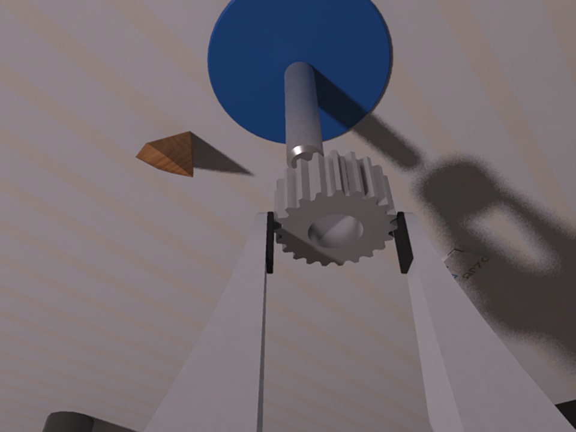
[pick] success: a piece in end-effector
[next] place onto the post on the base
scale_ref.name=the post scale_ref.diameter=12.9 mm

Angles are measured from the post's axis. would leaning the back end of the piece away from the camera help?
no
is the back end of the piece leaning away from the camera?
yes
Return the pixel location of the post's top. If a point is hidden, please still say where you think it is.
(305, 163)
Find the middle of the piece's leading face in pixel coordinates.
(331, 193)
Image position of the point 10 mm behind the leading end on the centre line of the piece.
(333, 217)
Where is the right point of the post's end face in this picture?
(319, 161)
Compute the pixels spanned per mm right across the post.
3.0
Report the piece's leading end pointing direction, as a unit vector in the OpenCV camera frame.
[-0.01, -0.76, 0.64]
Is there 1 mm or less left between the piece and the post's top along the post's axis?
no
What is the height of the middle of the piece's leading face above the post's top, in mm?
14.2 mm
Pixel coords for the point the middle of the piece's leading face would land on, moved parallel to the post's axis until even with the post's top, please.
(327, 164)
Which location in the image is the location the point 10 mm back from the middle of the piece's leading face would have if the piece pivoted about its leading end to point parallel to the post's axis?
(334, 216)
